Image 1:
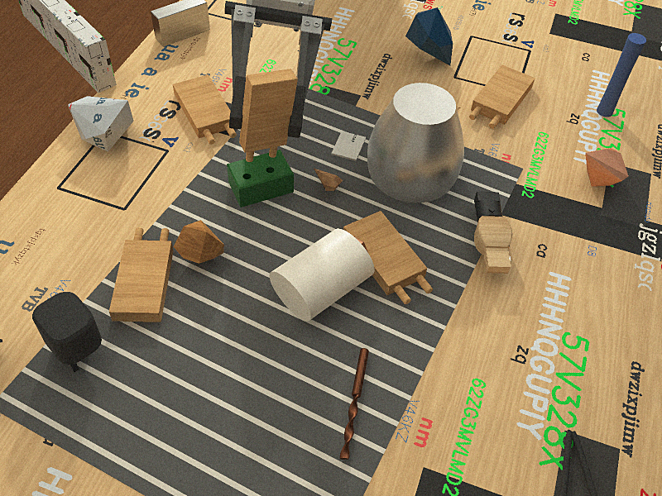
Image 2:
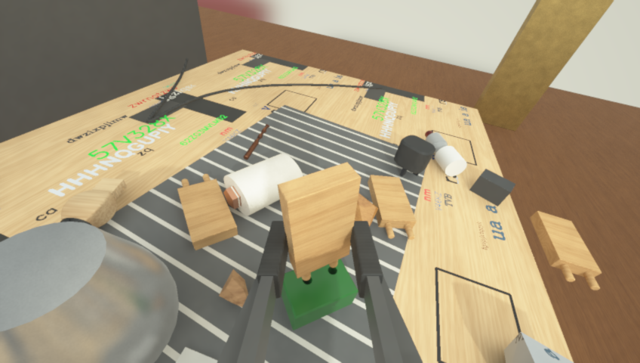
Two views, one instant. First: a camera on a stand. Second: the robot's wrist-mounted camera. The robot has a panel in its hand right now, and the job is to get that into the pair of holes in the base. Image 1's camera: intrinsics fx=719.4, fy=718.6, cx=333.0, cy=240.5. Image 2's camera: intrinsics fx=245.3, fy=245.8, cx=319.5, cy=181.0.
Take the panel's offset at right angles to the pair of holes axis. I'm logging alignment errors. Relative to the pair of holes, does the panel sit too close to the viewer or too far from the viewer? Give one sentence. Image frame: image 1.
It sits too far from the viewer.

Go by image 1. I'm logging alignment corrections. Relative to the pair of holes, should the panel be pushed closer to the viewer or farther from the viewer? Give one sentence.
It should be pushed closer to the viewer.

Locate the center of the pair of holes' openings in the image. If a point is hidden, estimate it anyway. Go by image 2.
[320, 274]

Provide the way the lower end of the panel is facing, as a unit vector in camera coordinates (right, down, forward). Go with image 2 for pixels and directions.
[0.00, 0.73, 0.68]

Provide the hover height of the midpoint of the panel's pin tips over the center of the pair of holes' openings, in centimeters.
1.44

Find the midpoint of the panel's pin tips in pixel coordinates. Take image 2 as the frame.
[319, 270]

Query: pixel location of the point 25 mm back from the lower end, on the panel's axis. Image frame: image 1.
[264, 135]

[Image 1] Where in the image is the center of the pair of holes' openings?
[258, 173]

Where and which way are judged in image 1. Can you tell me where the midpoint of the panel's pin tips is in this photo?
[261, 157]

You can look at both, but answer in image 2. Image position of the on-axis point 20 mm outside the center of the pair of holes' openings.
[324, 260]

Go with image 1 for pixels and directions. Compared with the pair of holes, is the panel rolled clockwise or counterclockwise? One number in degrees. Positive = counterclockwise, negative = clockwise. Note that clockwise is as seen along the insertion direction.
1

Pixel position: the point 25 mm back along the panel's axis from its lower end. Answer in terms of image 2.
[319, 250]

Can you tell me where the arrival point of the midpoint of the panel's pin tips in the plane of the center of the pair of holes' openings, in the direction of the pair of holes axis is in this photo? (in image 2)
[317, 279]

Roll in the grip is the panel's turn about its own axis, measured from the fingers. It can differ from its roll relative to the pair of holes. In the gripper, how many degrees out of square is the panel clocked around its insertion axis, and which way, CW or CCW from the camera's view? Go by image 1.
26° CCW

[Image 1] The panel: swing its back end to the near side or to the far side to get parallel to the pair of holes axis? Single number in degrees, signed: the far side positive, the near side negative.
0

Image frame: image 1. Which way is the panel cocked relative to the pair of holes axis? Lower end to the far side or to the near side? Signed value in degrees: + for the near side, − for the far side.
0

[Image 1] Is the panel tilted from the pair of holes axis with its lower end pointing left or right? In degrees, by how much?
8° left

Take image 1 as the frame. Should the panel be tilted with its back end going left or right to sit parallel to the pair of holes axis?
left

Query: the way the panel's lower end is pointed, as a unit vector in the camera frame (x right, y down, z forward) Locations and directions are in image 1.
[-0.18, 0.63, 0.76]

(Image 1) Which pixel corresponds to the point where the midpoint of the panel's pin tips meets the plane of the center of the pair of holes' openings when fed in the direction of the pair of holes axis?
[261, 169]

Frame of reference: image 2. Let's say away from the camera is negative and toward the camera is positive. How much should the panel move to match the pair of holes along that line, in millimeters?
-4.4 mm
